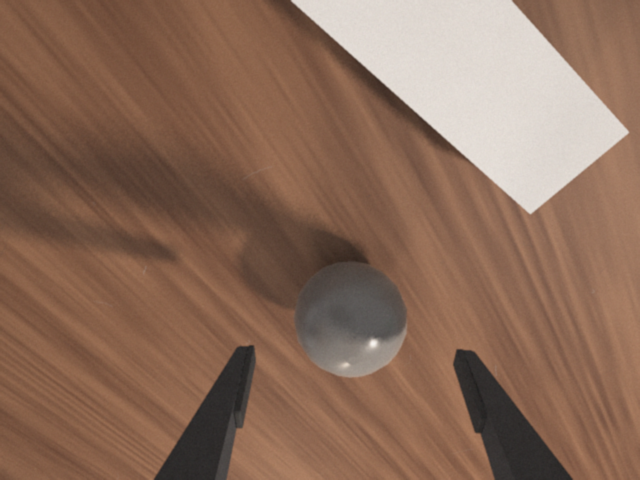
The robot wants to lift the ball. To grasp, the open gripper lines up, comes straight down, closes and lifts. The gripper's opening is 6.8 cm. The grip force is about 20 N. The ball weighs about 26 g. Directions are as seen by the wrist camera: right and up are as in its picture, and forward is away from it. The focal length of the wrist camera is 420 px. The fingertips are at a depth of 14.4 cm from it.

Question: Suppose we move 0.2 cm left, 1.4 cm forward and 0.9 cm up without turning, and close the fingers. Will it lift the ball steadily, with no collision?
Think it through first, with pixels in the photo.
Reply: Open fingertips: [254, 317] and [435, 320]
Their height above the table: 2.6 cm
Way in: clear.
The fingers overlap it by 1.8 cm from their tips.
Width at the pads: 4.2 cm
Once gripped, the pads press on it about 10° from head-on.
Weight: about 26 g
Center of mass: [350, 317], 0.3 cm horizontally from the middle of where it's gripped
The pads can hold that.
Answer: Yes

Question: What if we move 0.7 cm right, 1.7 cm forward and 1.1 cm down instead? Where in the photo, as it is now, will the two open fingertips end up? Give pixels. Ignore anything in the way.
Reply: [281, 369] and [459, 373]

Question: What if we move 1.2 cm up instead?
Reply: [255, 318] and [454, 322]

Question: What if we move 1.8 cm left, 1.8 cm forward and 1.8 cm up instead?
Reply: [216, 294] and [392, 297]

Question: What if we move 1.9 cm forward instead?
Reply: [262, 339] and [438, 342]

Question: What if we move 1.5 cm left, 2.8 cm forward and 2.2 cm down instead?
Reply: [230, 388] and [396, 391]

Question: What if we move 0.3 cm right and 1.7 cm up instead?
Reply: [265, 304] and [464, 307]

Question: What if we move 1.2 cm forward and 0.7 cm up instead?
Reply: [260, 325] and [443, 328]

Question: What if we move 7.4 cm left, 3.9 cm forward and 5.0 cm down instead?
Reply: [99, 441] and [254, 445]
